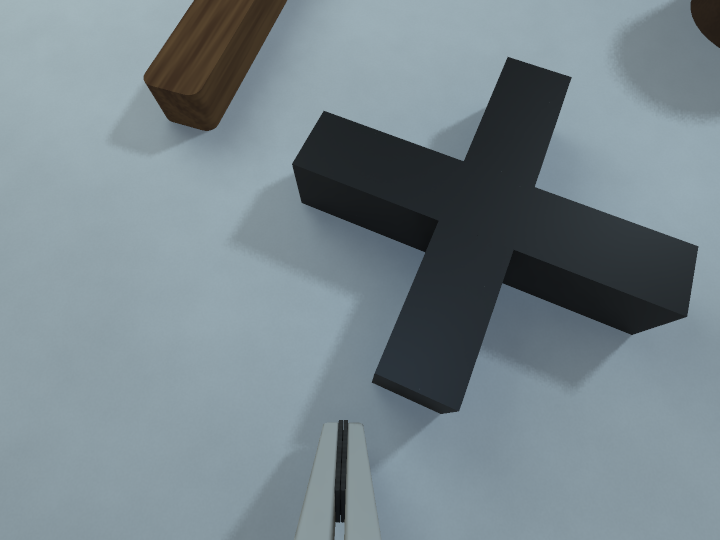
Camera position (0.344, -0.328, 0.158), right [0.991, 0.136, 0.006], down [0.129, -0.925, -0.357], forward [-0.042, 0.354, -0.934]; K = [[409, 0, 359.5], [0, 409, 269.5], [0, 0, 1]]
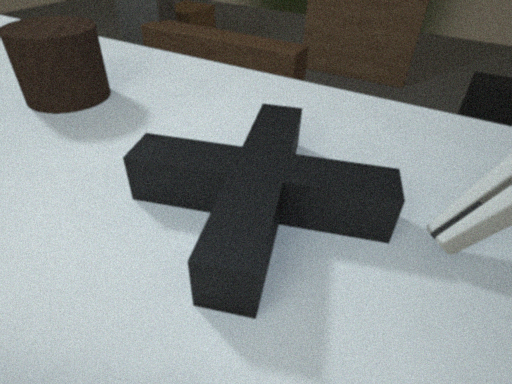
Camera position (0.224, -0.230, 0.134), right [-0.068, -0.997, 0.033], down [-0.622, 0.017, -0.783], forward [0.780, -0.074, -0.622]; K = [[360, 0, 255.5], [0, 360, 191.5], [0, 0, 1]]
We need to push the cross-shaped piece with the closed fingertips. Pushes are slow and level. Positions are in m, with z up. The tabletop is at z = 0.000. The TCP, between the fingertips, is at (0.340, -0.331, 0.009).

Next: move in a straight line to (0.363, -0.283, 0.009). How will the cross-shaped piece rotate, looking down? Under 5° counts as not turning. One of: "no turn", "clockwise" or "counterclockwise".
no turn
